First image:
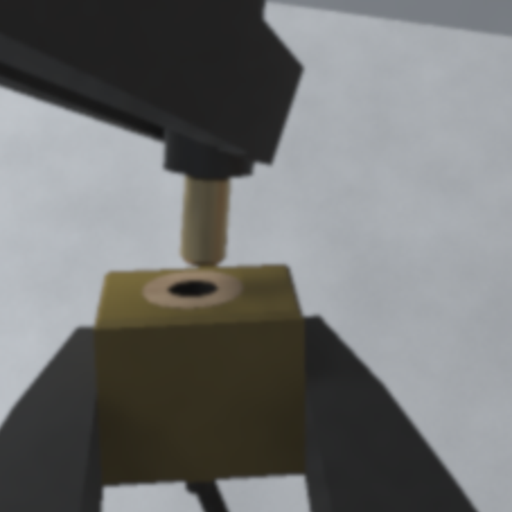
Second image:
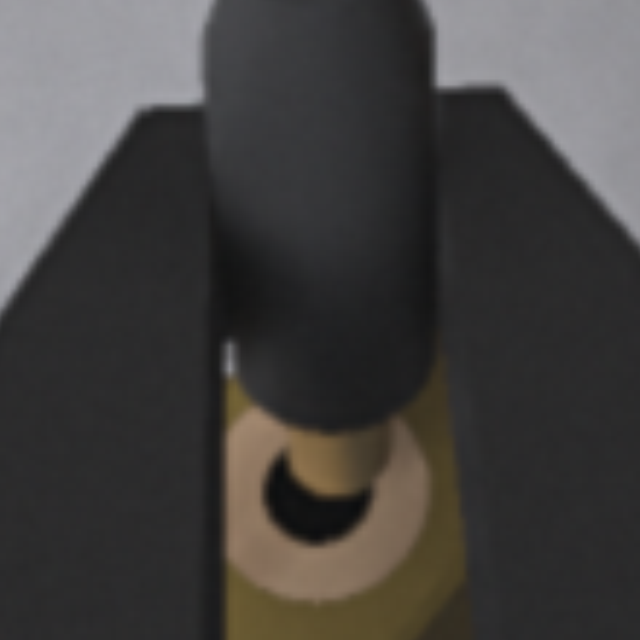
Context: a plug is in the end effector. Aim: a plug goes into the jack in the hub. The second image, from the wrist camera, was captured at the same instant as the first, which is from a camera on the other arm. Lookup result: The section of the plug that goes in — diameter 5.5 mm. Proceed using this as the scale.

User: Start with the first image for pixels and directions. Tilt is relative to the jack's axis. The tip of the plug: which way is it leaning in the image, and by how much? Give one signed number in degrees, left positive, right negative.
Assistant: 6°
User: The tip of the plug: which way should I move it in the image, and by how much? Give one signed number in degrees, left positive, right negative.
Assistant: -6°
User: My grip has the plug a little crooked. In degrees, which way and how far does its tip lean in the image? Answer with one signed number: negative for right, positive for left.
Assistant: 6°
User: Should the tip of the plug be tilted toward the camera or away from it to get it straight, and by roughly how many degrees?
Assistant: Away from the camera, 6°
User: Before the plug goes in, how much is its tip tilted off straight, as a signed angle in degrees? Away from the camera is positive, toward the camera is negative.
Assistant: -6°
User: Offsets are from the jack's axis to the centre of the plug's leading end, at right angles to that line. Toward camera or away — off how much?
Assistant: 0.6 mm toward the camera.
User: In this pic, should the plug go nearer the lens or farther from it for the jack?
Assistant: Farther
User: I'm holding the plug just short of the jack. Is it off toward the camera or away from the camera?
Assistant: It's off toward the camera.
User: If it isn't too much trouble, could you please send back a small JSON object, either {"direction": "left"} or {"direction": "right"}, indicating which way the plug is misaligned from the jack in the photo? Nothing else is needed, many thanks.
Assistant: {"direction": "right"}
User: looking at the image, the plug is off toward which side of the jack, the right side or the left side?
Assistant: the right side
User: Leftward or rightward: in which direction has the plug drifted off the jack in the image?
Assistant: Rightward
